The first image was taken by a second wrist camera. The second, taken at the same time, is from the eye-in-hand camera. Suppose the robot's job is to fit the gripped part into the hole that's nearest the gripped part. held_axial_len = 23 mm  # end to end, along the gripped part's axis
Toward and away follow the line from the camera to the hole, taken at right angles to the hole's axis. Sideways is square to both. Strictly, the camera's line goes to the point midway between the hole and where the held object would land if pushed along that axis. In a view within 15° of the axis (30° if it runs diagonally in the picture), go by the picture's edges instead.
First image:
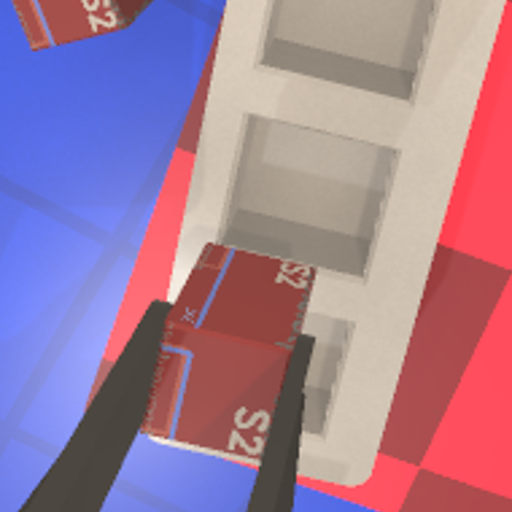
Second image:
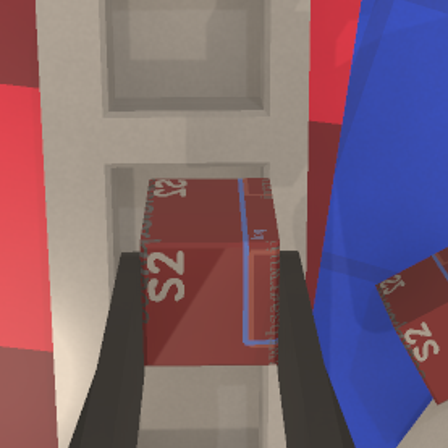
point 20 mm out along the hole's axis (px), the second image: (185, 285)
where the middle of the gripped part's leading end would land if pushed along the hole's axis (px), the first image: (276, 235)
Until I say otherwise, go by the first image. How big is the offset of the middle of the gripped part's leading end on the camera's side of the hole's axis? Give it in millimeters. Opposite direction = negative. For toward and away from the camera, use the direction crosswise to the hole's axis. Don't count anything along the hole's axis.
-7.8
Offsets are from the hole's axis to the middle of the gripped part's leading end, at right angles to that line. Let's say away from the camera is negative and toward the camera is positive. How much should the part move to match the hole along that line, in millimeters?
+7.8 mm
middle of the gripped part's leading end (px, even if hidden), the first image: (251, 303)
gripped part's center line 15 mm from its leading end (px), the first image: (229, 359)
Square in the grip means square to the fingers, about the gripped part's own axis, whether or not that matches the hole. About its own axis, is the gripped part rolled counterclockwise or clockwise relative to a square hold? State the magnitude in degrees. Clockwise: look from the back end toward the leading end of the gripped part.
0.0°
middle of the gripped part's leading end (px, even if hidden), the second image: (209, 232)
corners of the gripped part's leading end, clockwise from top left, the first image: (210, 244), (313, 268), (291, 360), (189, 337)
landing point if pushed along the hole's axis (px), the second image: (209, 196)
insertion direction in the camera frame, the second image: [-0.02, -0.26, 0.96]
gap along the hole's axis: 19.2 mm
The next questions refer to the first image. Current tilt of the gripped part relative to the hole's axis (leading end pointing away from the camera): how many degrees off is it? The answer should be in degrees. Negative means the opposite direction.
5.3
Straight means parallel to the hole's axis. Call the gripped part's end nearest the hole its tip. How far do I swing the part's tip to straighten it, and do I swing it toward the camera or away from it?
5.3°, toward the camera
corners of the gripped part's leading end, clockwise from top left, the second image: (153, 181), (265, 180), (264, 282), (156, 283)
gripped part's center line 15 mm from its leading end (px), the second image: (210, 278)
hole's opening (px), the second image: (188, 241)
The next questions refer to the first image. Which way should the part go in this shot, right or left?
It should go right.
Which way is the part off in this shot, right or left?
It's off to the left.
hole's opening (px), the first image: (306, 200)
